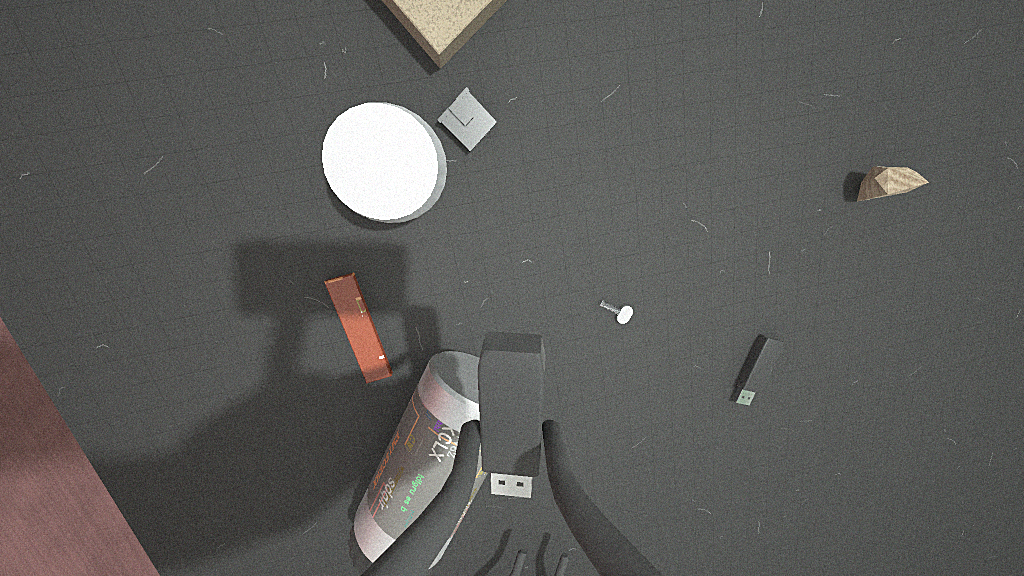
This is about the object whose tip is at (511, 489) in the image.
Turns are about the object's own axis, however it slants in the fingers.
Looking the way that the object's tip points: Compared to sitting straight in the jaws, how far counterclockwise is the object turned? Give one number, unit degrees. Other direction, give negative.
-6
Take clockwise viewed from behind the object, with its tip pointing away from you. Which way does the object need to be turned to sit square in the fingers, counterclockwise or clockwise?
Counterclockwise
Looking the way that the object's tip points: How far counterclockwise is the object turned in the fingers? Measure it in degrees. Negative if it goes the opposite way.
-6
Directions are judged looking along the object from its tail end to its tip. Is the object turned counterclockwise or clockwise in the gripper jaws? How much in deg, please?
Clockwise, 6°
